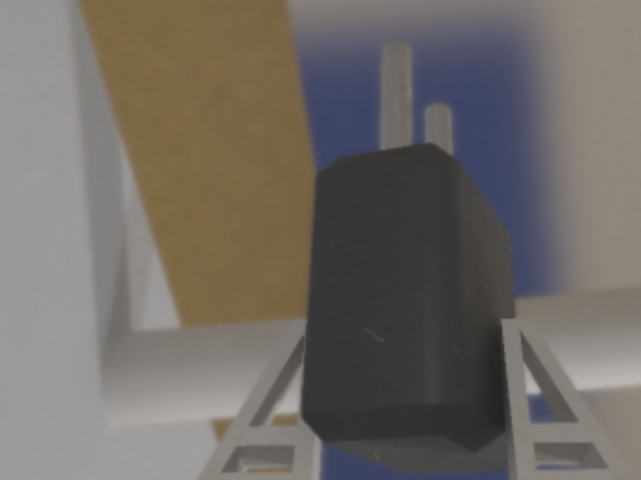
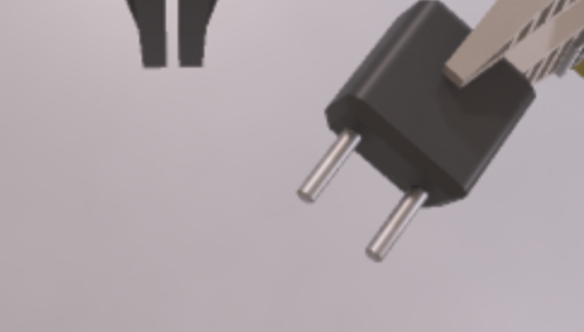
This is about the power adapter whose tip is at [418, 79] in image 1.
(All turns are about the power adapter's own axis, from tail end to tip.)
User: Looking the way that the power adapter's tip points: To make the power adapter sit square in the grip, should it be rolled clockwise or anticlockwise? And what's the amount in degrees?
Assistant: clockwise, 19 degrees

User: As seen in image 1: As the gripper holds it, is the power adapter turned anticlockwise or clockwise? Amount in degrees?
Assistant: anticlockwise, 19 degrees

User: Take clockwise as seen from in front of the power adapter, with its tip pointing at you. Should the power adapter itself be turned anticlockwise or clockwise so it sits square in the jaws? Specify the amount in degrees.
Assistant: anticlockwise, 19 degrees

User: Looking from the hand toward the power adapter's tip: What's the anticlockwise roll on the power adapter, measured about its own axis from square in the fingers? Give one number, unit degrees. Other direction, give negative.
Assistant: 19
